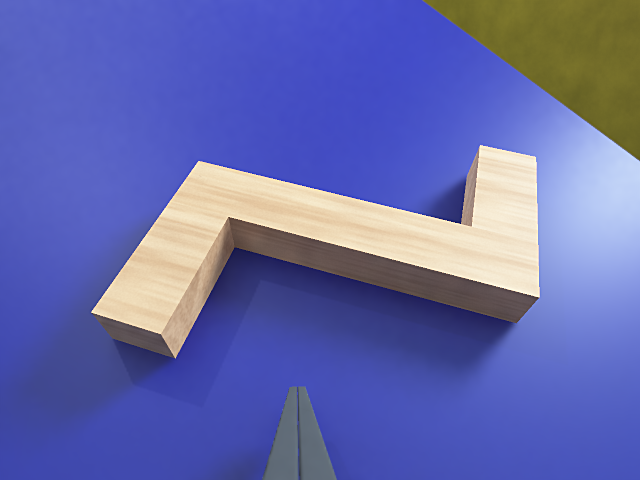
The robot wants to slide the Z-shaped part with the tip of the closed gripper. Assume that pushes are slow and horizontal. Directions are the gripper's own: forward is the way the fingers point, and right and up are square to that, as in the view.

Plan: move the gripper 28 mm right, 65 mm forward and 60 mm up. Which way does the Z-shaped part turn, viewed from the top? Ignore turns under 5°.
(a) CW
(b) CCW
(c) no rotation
c

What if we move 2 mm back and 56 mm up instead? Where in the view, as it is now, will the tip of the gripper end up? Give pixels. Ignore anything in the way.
[295, 248]

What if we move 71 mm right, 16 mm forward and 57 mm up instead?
[479, 233]

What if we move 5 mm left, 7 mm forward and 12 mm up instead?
[282, 358]

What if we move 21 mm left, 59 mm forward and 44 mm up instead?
[250, 249]

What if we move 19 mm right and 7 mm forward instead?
[346, 387]
